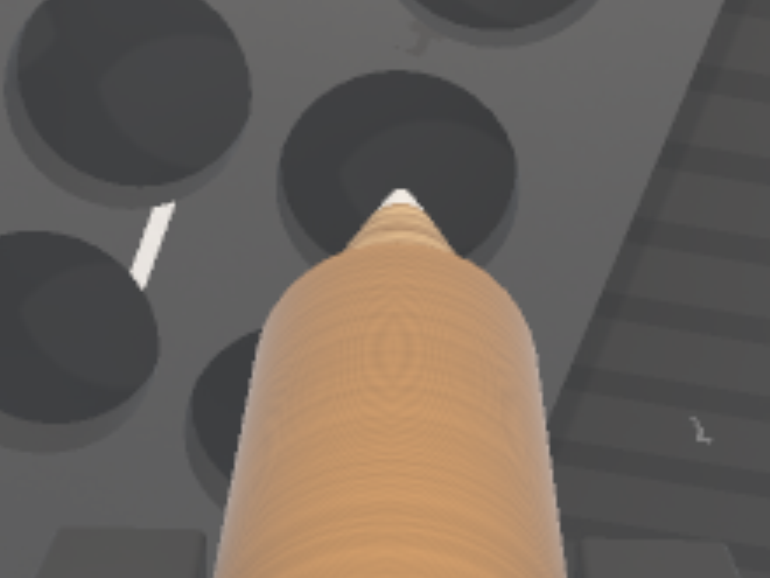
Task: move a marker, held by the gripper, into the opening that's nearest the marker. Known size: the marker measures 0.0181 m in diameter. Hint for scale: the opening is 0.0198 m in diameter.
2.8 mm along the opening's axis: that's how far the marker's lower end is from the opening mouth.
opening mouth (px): [397, 187]
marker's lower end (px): [400, 199]
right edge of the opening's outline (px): [519, 190]
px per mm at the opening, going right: 12.3
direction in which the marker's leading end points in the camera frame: [-0.01, -0.22, 0.98]
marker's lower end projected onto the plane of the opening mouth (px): [401, 187]
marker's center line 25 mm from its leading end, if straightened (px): [397, 330]
